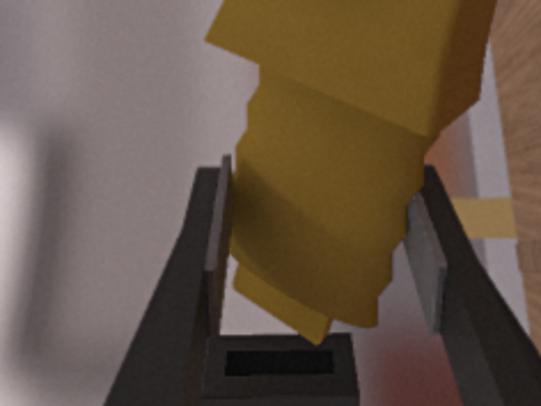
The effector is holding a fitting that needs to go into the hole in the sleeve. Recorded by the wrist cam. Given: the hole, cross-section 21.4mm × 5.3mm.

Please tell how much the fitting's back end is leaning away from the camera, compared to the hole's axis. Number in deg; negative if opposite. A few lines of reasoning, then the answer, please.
If it were straight, the fitting would be seen about 44° from end-on
It's seen about 54° from end-on
Its back end leans 54 - 44 = 10° further from the camera, so its tip points nearer to the camera
=> 10
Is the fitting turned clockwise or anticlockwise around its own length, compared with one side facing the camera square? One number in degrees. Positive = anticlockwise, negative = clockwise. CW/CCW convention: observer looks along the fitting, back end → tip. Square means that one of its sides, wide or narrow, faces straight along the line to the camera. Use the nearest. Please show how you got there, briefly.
Across its tip, its midline runs from (238, 285) to (321, 340)
Square to the camera, that would run from (231, 293) to (326, 329)
So it's rolled about 20° clockwise
=> -20
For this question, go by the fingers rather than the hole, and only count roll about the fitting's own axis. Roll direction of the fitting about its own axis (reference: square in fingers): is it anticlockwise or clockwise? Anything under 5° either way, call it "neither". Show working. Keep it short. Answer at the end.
Across its tip, its midline runs from (238, 285) to (321, 340)
Square in the fingers, that would run from (229, 300) to (326, 323)
So it's rolled about 31° clockwise
=> Clockwise
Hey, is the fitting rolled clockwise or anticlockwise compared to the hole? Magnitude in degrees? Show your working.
Across its tip, its midline runs from (238, 285) to (321, 340)
Matched to the hole, that would run from (229, 300) to (326, 322)
So it's rolled about 32° clockwise
=> 32° clockwise
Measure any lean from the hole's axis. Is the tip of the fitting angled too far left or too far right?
Too far left
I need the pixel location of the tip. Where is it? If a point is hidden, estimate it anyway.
(278, 311)
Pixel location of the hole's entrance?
(279, 362)
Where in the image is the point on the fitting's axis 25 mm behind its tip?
(313, 192)
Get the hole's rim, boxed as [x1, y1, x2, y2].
[224, 349, 335, 376]
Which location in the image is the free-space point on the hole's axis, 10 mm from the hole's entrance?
(279, 323)
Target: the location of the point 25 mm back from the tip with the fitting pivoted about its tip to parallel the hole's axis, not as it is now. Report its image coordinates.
(276, 200)
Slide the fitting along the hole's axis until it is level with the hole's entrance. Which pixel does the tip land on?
(278, 362)
